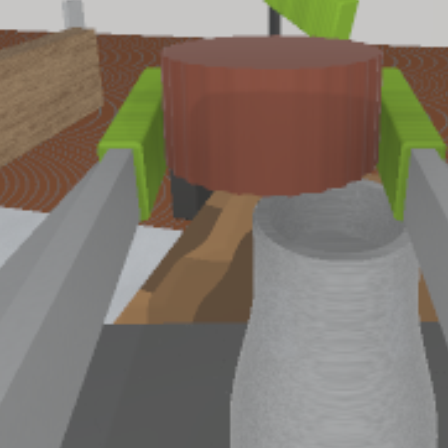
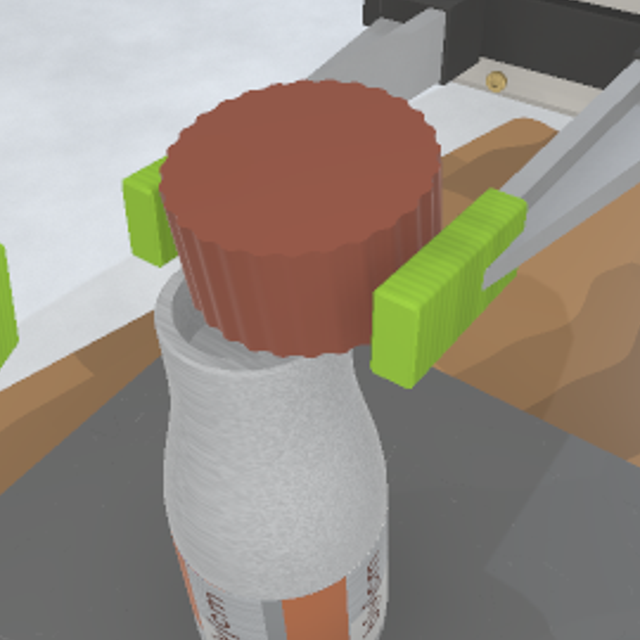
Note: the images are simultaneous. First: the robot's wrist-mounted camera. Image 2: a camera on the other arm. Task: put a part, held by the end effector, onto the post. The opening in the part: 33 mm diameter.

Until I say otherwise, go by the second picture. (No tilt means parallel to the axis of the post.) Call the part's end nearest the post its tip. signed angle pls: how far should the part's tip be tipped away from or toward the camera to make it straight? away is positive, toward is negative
-3°
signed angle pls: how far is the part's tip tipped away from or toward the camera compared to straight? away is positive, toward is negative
+3°
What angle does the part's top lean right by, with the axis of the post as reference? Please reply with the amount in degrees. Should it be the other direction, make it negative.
-4
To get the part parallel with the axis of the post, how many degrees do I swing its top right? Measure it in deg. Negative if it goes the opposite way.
4
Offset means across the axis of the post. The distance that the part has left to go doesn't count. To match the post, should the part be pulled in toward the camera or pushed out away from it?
Pushed out
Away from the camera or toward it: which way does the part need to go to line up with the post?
away
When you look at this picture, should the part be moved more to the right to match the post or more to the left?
left
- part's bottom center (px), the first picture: (271,152)
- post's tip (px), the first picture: (336,211)
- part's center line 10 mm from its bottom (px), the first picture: (271,98)
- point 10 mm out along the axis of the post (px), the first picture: (337,164)
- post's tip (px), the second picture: (251,300)
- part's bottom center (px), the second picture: (314,258)
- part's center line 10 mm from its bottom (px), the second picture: (306,208)
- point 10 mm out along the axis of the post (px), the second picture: (245,253)
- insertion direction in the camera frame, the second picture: [0.04, 0.75, 0.66]
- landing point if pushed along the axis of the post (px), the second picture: (318,322)
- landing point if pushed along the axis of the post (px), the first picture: (272,217)
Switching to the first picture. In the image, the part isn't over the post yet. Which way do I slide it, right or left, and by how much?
Right, 12.0 mm
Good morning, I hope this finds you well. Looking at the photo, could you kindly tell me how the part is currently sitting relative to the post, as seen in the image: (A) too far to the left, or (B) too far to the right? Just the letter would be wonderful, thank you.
A
